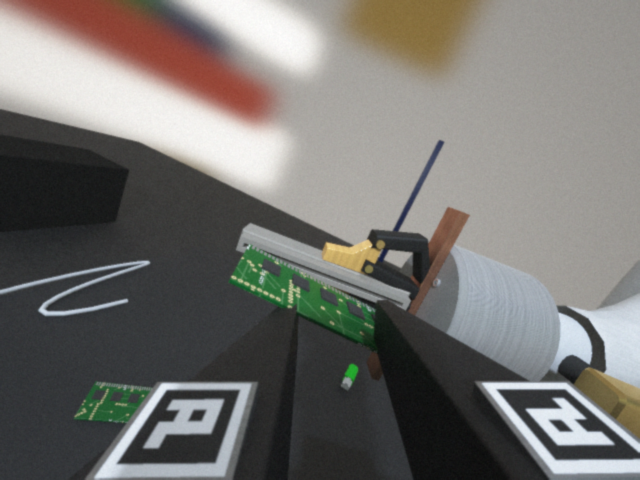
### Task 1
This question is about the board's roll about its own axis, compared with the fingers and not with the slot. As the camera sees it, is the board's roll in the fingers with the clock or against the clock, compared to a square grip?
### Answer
with the clock

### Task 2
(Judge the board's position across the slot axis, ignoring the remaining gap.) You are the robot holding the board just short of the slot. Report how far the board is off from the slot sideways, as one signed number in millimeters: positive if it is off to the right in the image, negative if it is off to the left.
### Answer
+4 mm

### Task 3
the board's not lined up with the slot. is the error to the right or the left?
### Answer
to the right

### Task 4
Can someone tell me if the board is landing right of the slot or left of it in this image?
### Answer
It's landing right of it.

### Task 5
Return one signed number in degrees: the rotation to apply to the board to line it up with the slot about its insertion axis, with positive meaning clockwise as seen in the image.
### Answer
-9

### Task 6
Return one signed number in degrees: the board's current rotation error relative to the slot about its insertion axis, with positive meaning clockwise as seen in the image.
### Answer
9

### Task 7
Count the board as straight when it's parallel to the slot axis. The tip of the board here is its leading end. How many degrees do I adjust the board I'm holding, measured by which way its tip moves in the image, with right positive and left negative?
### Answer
5°

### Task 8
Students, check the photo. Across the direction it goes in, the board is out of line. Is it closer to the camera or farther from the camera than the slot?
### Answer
Farther

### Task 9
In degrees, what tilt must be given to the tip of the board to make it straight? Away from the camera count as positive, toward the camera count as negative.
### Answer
+2°

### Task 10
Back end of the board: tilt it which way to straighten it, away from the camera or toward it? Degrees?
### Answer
Toward the camera, 2°
